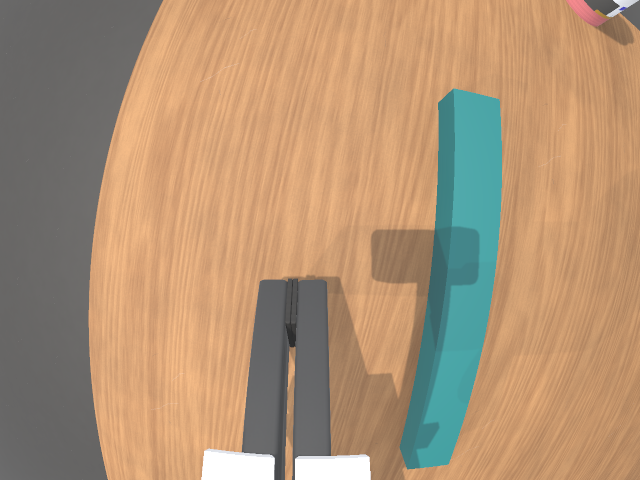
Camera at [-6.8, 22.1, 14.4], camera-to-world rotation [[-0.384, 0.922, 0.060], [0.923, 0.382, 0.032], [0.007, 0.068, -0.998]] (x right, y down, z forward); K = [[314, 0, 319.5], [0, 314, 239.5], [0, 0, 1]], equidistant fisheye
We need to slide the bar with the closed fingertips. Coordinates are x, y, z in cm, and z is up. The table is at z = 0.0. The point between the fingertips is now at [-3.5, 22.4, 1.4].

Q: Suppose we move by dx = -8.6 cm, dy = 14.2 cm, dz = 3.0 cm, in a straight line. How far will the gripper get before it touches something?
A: About 5.2 cm

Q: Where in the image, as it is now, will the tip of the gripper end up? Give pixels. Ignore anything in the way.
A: [631, 239]

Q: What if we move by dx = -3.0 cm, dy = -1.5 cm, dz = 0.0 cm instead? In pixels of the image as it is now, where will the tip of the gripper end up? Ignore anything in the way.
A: [288, 215]
